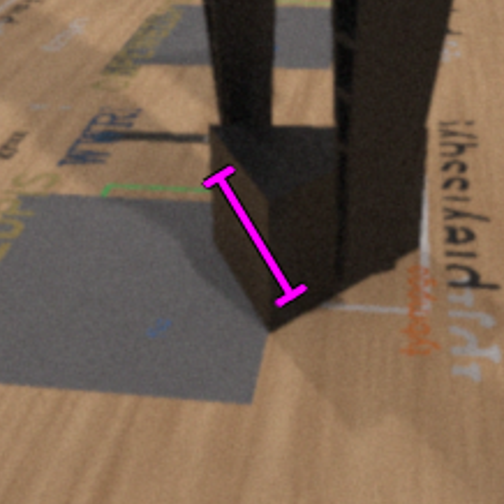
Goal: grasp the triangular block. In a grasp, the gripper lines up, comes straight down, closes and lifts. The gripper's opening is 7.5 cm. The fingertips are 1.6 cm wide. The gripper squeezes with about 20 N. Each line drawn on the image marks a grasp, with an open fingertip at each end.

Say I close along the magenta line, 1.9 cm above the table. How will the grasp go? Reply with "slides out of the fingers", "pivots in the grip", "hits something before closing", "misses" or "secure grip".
secure grip
